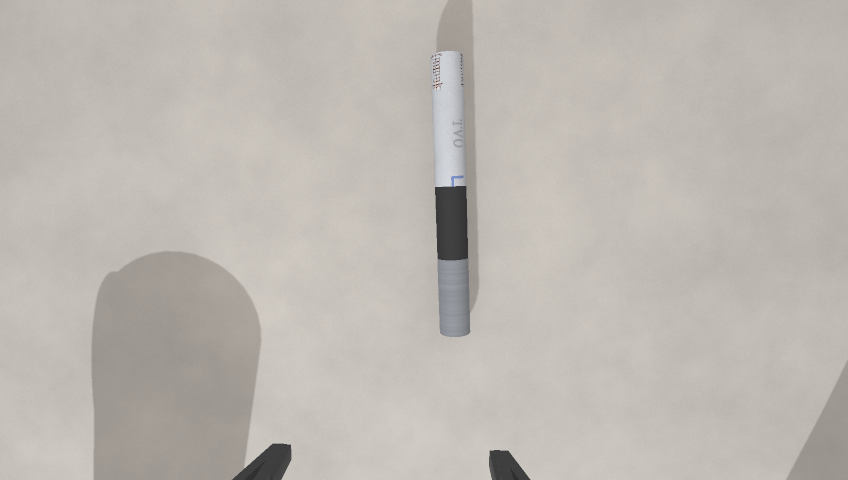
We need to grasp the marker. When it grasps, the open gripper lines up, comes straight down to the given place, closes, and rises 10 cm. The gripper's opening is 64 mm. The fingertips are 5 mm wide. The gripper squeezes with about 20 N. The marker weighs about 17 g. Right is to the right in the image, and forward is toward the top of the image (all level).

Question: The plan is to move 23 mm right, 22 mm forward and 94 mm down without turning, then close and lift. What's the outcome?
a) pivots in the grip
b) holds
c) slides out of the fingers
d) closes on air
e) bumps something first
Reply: b
